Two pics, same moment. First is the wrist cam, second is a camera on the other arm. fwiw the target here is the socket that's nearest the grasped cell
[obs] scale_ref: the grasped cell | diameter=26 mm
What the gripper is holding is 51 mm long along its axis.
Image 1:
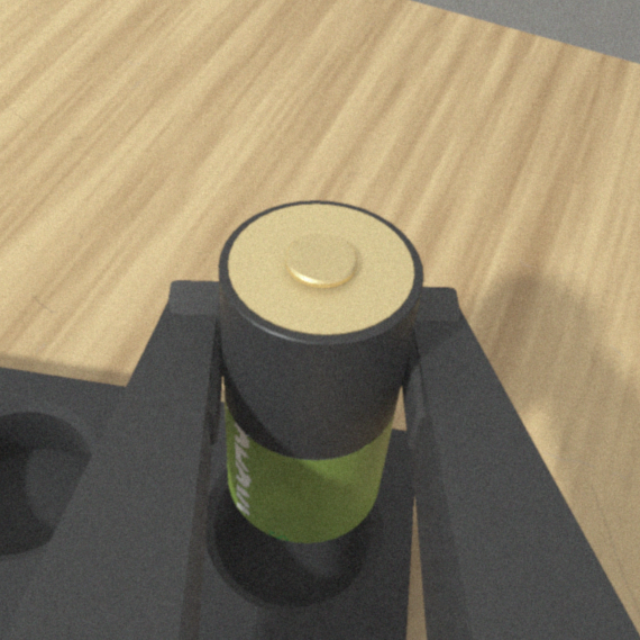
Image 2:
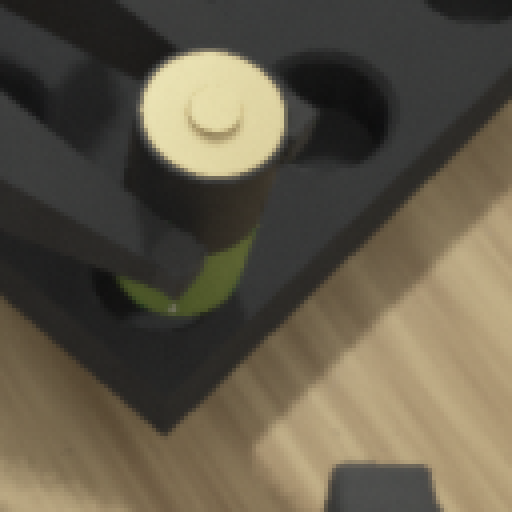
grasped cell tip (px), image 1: [303, 473]
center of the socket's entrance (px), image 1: [293, 522]
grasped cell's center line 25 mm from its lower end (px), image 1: [310, 384]
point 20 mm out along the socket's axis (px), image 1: [299, 473]
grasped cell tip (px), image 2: [176, 257]
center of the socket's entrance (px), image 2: [159, 264]
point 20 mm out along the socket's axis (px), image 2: [160, 211]
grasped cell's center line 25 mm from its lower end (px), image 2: [193, 191]
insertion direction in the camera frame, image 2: [0.03, 0.36, 0.93]
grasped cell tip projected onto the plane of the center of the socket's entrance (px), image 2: [175, 281]
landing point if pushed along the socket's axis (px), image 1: [300, 496]
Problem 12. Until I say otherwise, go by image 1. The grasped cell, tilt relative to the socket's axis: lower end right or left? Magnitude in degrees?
2 degrees right
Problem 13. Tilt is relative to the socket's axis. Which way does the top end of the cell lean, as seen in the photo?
Left
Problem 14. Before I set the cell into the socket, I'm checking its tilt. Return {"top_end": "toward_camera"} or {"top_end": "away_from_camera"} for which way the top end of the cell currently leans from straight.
{"top_end": "away_from_camera"}
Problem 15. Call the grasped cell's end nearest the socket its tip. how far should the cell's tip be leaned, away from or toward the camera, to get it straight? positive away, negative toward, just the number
+6°
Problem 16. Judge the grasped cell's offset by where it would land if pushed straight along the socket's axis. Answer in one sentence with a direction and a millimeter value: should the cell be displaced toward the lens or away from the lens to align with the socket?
It should be displaced 5.1 mm toward the lens.
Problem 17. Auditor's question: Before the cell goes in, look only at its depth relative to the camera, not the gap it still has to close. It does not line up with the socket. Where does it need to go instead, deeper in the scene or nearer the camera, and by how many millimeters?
Nearer the camera, 5.1 mm
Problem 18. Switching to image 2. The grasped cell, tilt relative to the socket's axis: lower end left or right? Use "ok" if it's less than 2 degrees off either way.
left
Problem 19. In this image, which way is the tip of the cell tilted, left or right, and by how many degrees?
Left, 5 degrees
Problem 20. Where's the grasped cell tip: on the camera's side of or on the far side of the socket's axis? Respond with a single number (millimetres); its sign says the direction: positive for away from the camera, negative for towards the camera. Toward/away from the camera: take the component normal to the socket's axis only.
-3.7
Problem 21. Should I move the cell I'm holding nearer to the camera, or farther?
I should move it farther.
